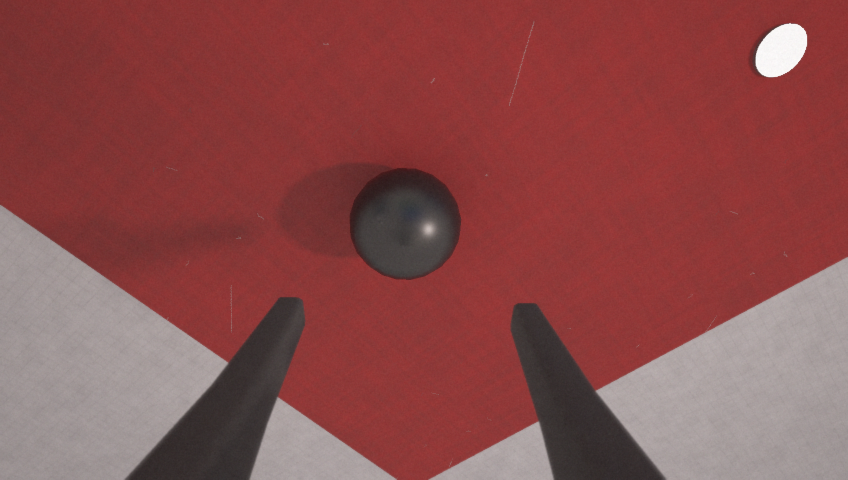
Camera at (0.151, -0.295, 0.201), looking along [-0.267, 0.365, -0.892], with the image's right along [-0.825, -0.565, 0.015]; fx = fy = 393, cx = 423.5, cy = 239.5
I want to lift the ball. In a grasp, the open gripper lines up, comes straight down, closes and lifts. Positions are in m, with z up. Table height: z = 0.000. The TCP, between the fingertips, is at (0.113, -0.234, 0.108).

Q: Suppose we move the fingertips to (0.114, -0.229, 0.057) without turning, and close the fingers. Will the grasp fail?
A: Yes
